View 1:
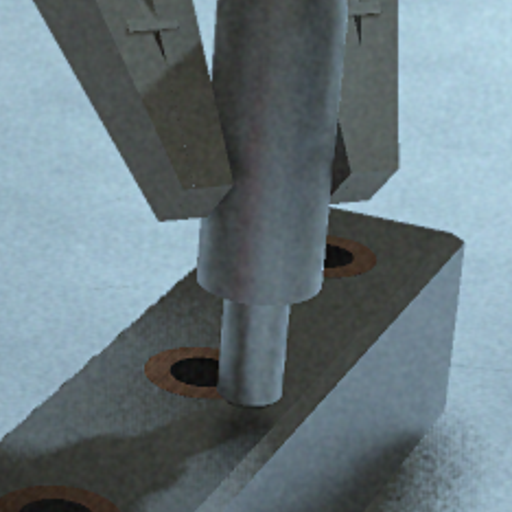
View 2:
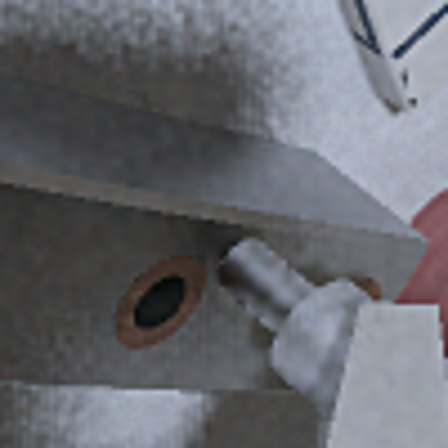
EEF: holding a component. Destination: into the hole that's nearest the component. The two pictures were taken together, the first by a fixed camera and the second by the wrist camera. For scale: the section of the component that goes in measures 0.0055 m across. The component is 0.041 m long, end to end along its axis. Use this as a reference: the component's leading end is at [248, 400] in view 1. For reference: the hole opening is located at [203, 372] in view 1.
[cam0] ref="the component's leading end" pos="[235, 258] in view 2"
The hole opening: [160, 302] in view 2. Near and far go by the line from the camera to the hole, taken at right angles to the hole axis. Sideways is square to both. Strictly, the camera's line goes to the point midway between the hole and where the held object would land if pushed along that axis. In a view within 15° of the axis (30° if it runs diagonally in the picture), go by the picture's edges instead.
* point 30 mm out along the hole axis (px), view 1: [229, 41]

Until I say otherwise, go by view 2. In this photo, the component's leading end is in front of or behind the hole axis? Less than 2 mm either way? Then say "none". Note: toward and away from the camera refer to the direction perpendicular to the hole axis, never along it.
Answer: behind

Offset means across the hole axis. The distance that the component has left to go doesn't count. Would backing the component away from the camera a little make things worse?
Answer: Yes
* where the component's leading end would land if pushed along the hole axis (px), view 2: [227, 251]
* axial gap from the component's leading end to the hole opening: 1.1 mm
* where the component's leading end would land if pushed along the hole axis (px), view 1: [247, 411]
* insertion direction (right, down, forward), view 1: [-0.05, 0.90, 0.42]
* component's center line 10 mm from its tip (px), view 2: [308, 322]
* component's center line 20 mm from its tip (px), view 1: [267, 177]
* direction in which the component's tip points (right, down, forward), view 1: [-0.05, 0.90, 0.42]
